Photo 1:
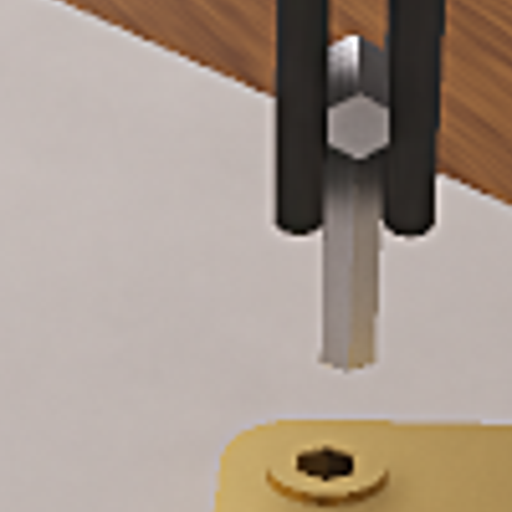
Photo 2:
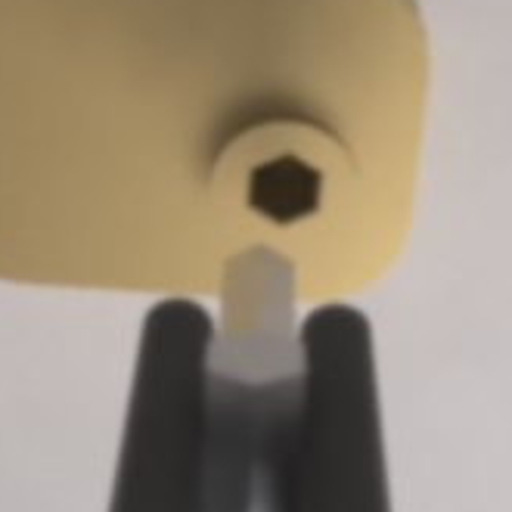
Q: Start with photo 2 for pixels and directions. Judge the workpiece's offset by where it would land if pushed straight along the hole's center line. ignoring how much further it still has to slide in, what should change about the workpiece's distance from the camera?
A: make it closer
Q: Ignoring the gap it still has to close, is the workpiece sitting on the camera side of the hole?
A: No
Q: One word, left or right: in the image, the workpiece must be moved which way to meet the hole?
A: right
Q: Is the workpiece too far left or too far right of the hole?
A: left
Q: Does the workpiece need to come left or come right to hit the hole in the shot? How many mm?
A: Right, 2 mm
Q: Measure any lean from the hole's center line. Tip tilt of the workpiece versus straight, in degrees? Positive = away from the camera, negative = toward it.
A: +3°
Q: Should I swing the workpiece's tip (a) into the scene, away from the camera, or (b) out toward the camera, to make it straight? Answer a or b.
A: b
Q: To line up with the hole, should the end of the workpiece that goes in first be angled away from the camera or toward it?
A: toward
